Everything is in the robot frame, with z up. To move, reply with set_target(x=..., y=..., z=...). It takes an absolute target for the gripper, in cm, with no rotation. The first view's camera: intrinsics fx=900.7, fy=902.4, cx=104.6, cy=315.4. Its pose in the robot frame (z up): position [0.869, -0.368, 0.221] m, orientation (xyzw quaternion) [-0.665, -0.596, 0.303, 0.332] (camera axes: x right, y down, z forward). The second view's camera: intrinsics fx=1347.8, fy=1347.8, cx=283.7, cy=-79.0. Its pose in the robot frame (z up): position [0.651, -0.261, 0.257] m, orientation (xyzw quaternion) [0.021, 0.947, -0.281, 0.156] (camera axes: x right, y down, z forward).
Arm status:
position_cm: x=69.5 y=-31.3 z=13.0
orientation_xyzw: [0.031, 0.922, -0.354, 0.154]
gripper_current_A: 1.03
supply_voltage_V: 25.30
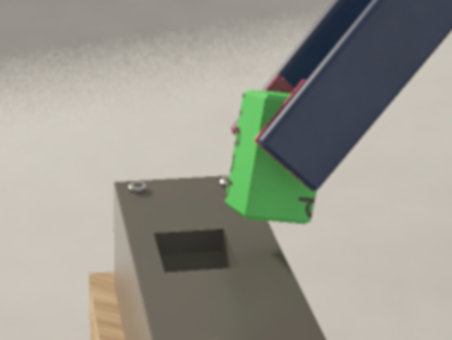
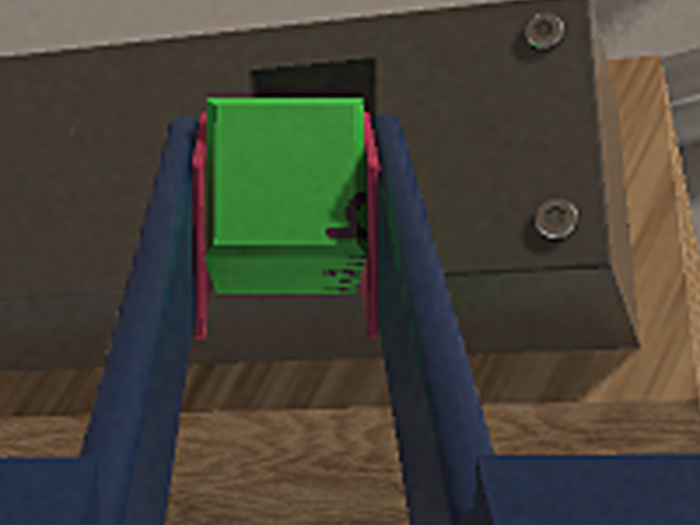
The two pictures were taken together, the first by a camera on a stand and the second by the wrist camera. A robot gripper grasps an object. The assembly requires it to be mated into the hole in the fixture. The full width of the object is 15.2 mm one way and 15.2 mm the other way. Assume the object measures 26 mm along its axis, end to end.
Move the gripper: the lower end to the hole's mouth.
set_target(x=69.5, y=-32.9, z=12.2)
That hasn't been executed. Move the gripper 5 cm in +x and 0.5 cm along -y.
set_target(x=74.5, y=-31.8, z=13.0)
